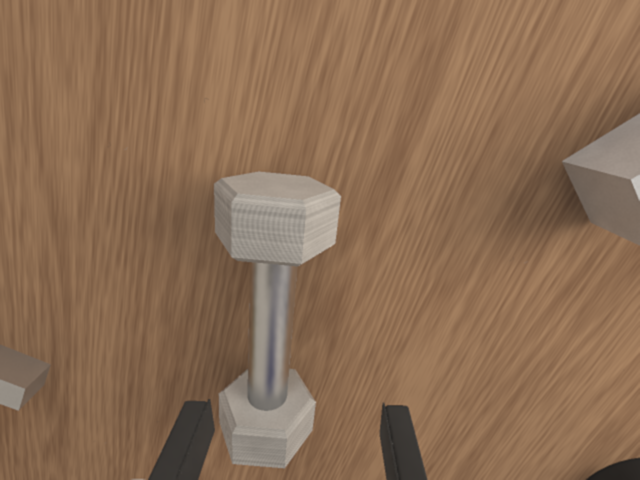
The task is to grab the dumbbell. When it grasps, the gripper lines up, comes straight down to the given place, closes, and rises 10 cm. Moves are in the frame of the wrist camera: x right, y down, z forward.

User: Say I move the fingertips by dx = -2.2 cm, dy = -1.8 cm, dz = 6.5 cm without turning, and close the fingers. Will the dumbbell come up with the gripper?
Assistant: Yes

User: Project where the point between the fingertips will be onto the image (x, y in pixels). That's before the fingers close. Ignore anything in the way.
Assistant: [265, 325]

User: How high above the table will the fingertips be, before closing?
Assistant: 2.2 cm

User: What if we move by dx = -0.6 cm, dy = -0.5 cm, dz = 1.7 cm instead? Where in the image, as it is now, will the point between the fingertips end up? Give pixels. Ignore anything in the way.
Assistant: [284, 385]

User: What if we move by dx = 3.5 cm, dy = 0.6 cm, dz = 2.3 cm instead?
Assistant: [378, 402]
